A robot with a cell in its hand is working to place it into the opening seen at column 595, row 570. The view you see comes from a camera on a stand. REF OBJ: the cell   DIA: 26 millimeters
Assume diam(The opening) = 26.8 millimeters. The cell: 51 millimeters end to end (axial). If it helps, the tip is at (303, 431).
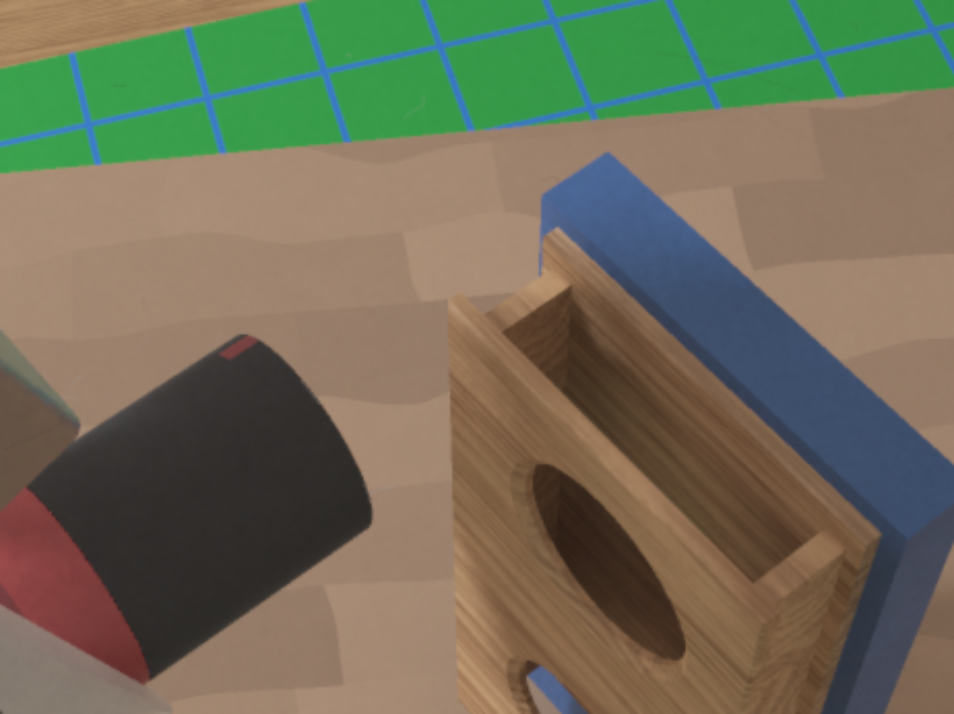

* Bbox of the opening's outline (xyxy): [518, 469, 678, 670]

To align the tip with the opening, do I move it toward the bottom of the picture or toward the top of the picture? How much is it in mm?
31.2 mm down

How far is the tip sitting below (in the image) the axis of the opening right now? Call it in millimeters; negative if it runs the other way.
-31.2

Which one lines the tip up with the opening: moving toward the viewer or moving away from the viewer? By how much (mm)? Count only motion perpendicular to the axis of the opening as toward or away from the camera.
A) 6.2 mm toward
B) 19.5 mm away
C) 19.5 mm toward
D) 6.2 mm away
A

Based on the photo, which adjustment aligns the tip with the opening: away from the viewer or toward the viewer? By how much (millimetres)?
6.2 mm toward

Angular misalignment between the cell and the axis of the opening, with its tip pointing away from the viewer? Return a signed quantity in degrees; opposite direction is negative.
0

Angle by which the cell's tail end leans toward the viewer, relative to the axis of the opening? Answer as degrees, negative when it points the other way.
0
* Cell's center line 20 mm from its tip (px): (155, 531)
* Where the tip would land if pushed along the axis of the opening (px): (419, 353)
